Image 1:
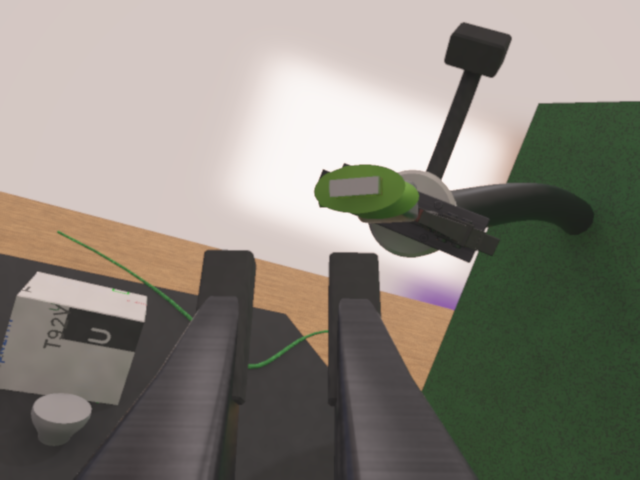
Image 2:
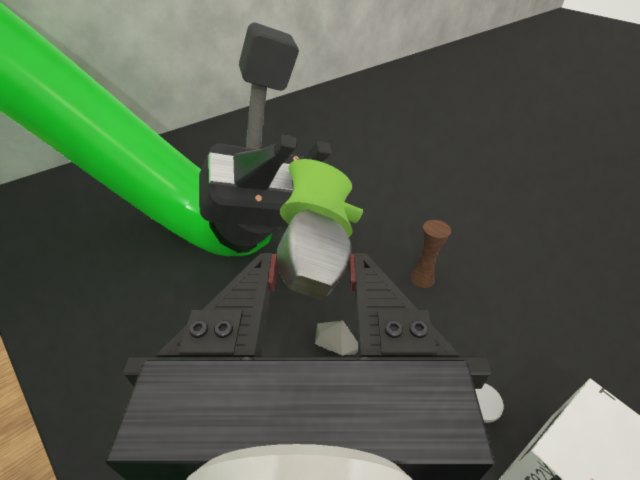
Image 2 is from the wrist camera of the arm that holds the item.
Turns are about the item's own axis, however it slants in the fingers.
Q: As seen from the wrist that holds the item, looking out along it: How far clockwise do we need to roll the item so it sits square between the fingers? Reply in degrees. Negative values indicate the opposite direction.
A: -25
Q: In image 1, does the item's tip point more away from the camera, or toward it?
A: Toward
